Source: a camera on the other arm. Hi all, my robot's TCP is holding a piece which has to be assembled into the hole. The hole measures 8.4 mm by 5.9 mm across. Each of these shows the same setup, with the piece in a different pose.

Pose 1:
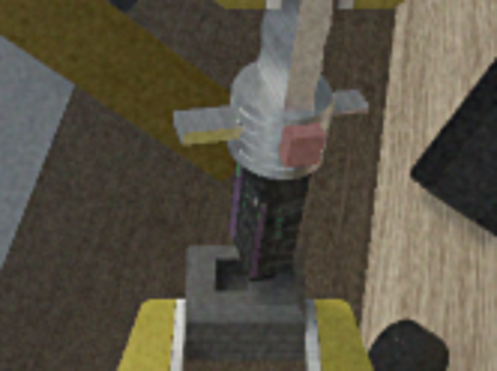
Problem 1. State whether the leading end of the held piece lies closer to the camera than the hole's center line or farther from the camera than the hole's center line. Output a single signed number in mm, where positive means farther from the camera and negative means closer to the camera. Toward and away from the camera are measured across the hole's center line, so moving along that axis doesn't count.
-1
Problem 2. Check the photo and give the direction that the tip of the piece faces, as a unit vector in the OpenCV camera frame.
[-0.10, 0.62, 0.78]

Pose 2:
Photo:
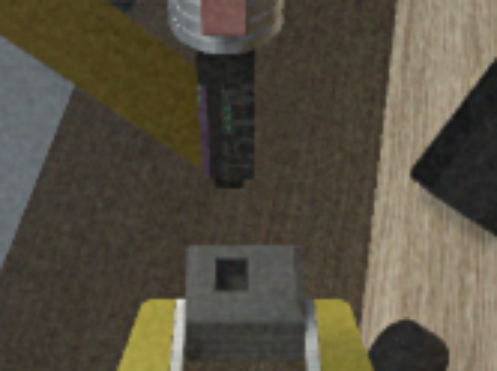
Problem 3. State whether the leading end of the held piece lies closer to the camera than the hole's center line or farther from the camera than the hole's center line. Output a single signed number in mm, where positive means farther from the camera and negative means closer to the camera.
0
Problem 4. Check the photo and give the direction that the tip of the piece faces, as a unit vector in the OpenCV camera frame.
[0.00, 0.58, 0.81]

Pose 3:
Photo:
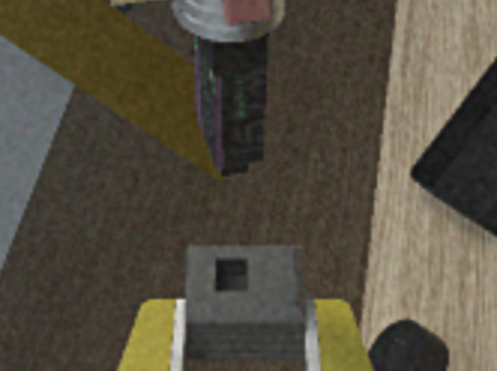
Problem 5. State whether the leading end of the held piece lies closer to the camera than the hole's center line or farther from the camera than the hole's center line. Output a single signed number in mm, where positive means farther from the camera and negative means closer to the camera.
4
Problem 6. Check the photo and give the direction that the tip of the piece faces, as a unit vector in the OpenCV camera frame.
[-0.01, 0.57, 0.82]

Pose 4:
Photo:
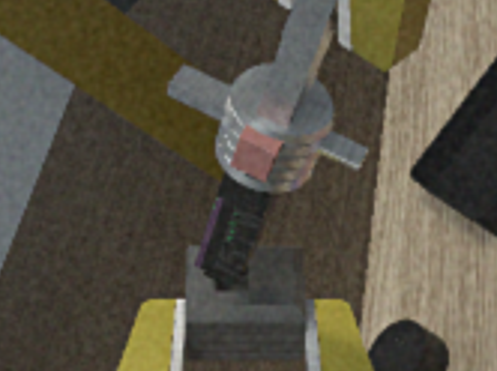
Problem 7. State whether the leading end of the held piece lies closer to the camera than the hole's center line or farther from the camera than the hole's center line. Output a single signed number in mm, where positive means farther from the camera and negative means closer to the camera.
-5
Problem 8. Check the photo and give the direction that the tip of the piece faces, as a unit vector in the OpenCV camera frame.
[-0.25, 0.55, 0.80]

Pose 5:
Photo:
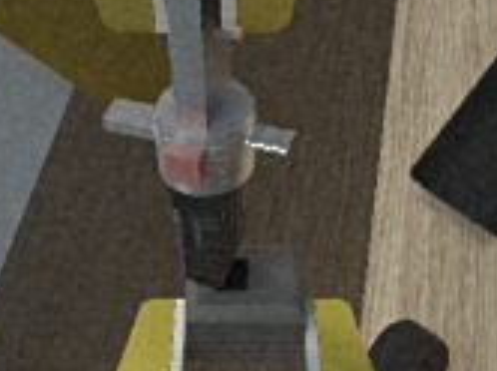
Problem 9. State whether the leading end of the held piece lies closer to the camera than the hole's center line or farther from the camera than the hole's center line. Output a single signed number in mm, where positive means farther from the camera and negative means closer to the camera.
-1
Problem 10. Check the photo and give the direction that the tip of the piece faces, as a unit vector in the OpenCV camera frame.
[0.00, 0.58, 0.81]

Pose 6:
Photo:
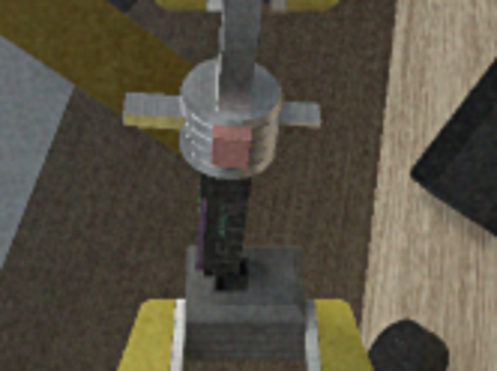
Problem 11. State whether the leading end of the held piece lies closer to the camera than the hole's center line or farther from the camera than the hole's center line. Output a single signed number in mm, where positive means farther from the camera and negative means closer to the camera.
0
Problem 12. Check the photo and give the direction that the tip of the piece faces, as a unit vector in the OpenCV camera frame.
[-0.10, 0.60, 0.79]
